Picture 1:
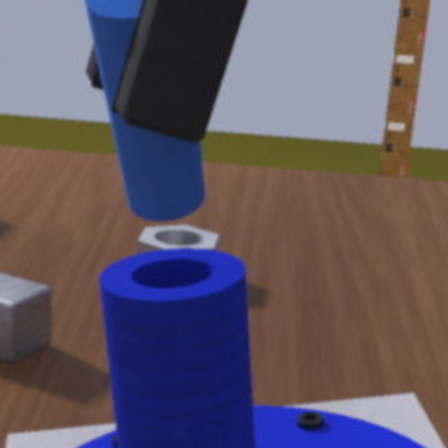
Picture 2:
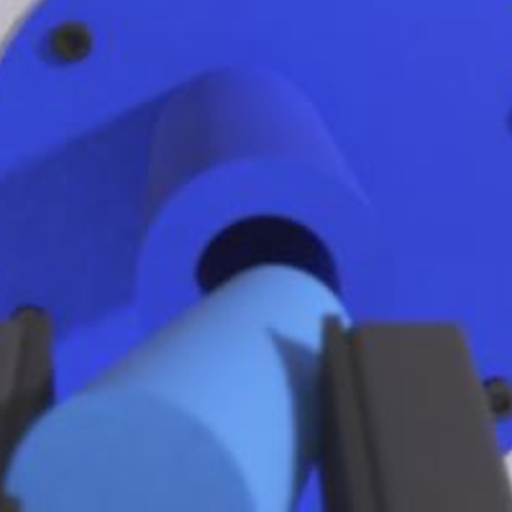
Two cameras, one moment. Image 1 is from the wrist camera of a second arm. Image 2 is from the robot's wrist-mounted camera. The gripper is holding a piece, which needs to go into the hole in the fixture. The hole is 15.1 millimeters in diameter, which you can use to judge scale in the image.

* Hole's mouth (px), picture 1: (172, 272)
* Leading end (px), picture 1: (166, 197)
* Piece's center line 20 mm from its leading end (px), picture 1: (151, 98)
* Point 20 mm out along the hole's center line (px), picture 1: (163, 165)
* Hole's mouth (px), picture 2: (266, 288)
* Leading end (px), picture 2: (277, 346)
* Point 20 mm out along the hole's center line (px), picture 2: (283, 373)
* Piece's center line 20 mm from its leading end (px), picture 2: (216, 422)
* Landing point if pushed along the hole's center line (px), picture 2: (266, 289)
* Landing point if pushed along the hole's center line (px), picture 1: (172, 272)
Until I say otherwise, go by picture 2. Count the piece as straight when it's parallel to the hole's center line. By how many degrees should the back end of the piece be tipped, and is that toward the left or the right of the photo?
16°, toward the right.
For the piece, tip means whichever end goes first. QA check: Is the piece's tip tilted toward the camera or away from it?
The tip is tilted 10° away from the camera.
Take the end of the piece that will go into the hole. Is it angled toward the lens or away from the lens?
Away from the lens
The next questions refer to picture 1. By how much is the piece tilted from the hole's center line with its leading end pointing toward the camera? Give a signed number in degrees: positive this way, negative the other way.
-18
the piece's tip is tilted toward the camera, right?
no
